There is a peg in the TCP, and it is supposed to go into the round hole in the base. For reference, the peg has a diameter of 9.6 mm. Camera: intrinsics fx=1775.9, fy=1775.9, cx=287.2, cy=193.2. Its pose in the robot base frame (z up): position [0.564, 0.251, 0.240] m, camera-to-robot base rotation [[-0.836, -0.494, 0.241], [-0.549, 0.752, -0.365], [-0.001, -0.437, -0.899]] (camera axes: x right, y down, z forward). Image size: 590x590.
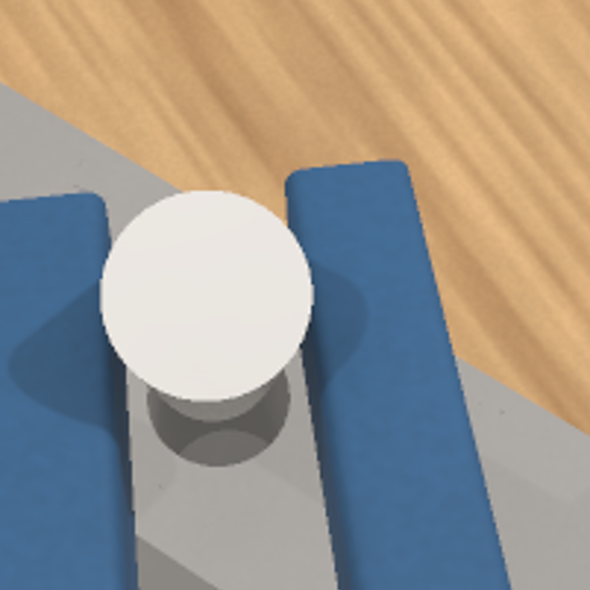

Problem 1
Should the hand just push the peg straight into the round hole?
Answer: Not yet. Swing the peg's rear end 18° away from the camera, pivoting on its tip. Then push it straight in.

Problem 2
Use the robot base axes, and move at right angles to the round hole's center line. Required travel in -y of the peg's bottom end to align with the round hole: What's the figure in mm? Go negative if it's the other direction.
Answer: 0.3

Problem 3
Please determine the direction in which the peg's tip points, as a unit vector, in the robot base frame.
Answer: [0.20, -0.23, -0.95]
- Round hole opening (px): (218, 397)
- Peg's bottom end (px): (212, 356)
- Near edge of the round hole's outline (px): (226, 466)
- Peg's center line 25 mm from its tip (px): (210, 333)
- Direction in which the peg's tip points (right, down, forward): [-0.04, 0.14, 0.99]
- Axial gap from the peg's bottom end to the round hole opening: 10.1 mm
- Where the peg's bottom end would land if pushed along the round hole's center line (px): (217, 401)
